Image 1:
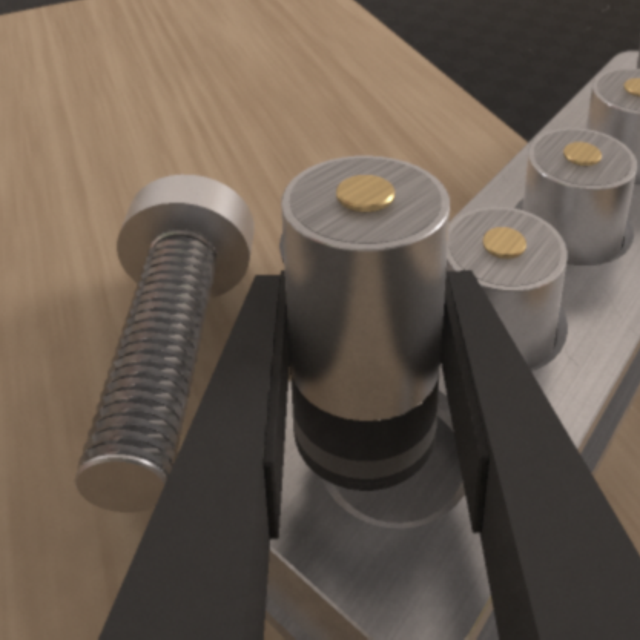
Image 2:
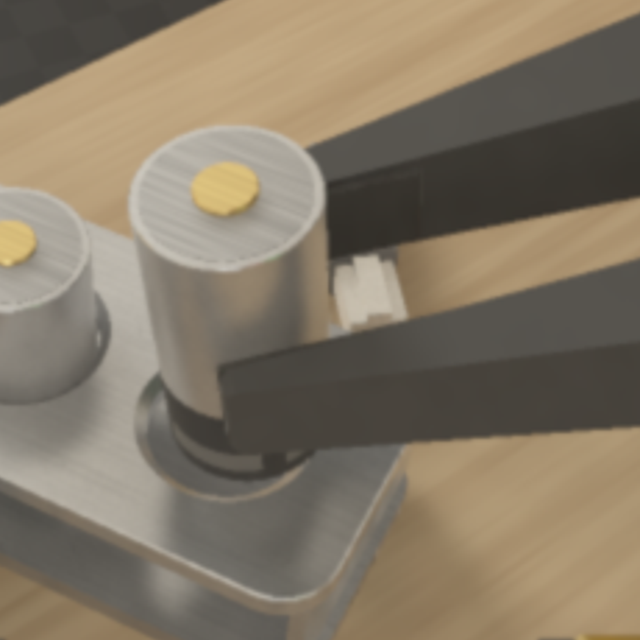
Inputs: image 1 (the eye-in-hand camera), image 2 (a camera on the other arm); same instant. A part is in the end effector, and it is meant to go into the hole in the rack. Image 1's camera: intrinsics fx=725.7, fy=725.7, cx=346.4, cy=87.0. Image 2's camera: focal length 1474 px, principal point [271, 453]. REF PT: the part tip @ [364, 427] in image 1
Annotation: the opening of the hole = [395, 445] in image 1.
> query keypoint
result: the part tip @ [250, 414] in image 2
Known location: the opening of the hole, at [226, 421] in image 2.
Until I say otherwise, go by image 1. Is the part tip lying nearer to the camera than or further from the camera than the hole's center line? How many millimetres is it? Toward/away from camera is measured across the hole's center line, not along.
nearer, 3 mm
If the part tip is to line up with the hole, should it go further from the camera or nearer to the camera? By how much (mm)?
further, 3 mm
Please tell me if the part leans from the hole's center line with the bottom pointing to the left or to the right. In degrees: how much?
left, 2°
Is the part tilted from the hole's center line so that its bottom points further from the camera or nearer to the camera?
nearer
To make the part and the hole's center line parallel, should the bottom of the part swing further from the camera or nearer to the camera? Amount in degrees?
further, 6°
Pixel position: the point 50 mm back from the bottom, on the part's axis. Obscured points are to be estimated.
[365, 196]
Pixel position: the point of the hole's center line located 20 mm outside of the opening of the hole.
[394, 377]
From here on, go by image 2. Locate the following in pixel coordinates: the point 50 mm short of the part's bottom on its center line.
[225, 193]
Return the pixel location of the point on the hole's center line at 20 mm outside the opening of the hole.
[229, 348]
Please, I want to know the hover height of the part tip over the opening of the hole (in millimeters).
10 mm
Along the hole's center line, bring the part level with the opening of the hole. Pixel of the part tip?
[248, 448]
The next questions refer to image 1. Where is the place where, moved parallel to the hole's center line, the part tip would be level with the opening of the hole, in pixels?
[366, 459]
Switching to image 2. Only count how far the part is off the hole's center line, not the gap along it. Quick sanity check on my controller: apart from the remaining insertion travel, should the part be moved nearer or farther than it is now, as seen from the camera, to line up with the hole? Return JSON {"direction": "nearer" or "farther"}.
{"direction": "farther"}
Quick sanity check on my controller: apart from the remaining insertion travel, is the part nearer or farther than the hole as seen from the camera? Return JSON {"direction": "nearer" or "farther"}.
{"direction": "nearer"}
